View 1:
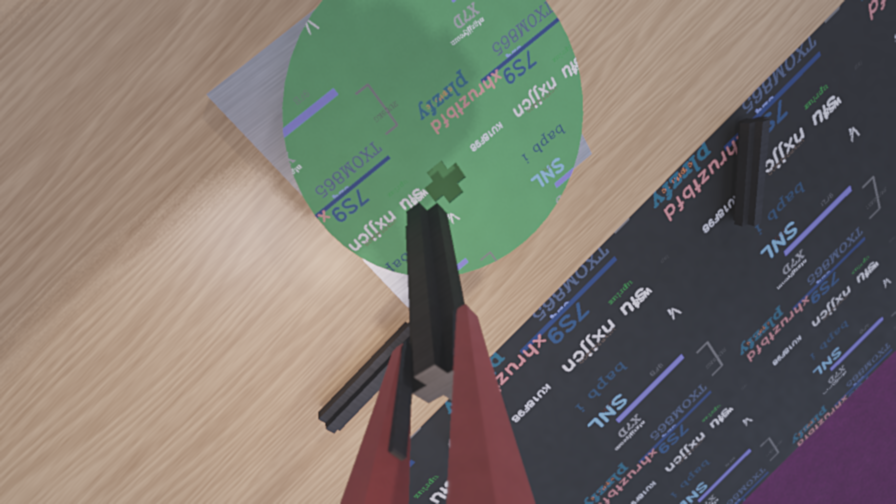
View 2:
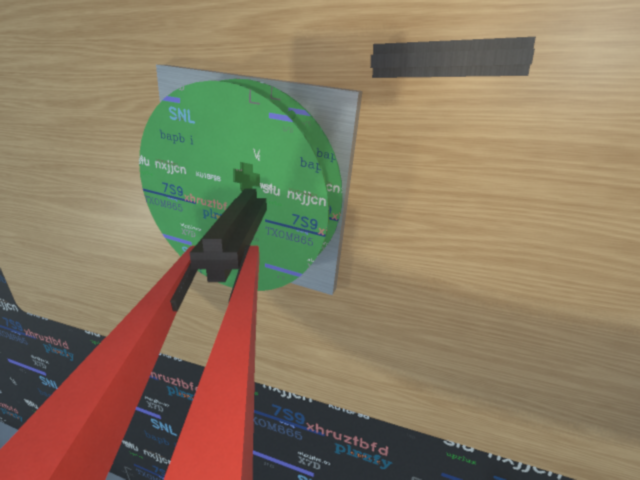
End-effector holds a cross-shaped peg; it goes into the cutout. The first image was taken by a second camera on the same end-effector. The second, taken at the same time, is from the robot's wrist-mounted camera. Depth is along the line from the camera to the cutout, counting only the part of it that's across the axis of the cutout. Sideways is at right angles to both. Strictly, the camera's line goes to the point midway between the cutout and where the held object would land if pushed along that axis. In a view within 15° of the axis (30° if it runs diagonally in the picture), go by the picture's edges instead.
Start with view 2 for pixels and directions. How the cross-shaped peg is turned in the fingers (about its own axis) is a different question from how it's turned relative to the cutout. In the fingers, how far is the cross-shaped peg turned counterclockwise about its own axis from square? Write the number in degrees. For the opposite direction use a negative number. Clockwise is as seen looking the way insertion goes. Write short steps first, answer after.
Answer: Across its tip, its midline runs from (236, 203) to (266, 203)
Square in the fingers, that would run from (236, 203) to (266, 203)
So it's rolled about 0°
Final answer: 0
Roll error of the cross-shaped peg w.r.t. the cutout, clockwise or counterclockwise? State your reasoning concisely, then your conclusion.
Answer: Across its tip, its midline runs from (236, 203) to (266, 203)
Matched to the cutout, that would run from (236, 202) to (266, 205)
So it's rolled about 6° counterclockwise
Final answer: counterclockwise
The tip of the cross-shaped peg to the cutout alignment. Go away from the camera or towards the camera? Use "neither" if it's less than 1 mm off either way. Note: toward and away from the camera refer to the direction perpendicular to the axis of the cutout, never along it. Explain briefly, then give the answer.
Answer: View 2: tip at (251, 203), cutout at (246, 178)
View 1: tip at (426, 219), cutout at (445, 182)
Let g be the gap along the axis, d the offset away from view 2's camera, and s the offset downward in view 2
s ≈ 13.4 mm
In view 2 it looks 4.1 mm out along the axis: 0.58 g + 0.81 d - 0.04 s = 4.1
In view 1 it looks 16.0 mm across the axis (down is positive): -0.97 d + 0.23 s = 16.0
Solving: g = 26.6 mm, d = -13.3 mm
Final answer: away
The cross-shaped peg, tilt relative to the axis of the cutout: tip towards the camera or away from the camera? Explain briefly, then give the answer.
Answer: Tip at (251, 203)
50 mm back along its center line: (229, 237)
If it were straight, that would be at (189, 243)
The difference has a component of 31.6 px towards the camera
At about 1.82 px/mm, that's 31.6 / 1.82 = 17.4 mm
Its back end leans asin(17.4 / 50) = 20° that way, so its tip points away from the camera
Final answer: away
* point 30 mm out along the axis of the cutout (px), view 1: (470, 196)
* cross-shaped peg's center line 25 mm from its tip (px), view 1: (430, 260)
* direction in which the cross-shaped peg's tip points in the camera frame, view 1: [-0.11, -0.61, 0.78]
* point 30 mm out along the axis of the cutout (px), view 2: (216, 193)
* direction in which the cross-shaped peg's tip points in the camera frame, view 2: [0.00, -0.36, 0.93]
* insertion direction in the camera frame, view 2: [0.35, -0.41, 0.84]
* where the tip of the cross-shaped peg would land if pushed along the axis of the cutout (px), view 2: (274, 188)
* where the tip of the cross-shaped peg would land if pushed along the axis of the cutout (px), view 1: (409, 204)
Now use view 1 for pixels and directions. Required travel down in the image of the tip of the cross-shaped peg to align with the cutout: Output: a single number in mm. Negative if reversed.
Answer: -8.6
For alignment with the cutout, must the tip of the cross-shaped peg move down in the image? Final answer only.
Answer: no
